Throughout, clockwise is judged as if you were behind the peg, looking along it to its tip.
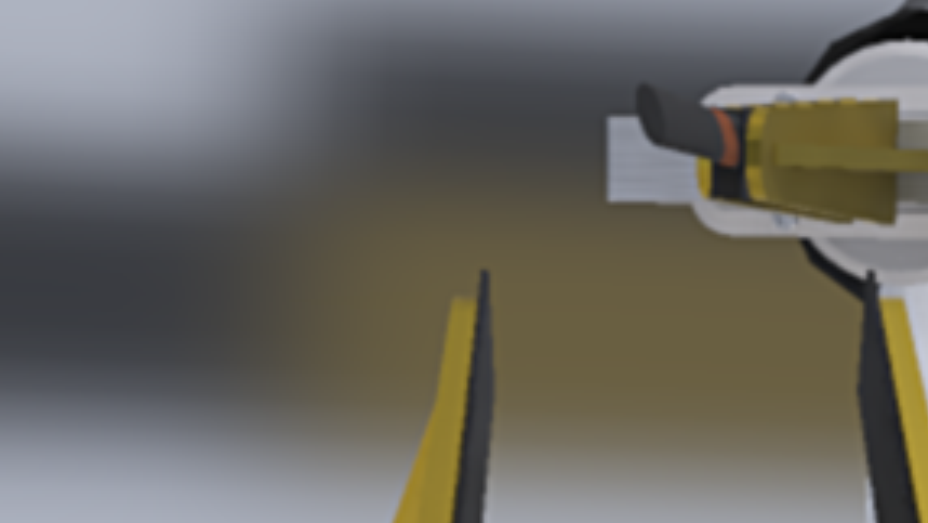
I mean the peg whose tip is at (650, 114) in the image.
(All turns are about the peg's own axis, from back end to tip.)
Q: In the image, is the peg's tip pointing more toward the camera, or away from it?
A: toward

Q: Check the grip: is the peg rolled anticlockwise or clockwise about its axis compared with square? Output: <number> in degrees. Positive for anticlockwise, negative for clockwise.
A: -18
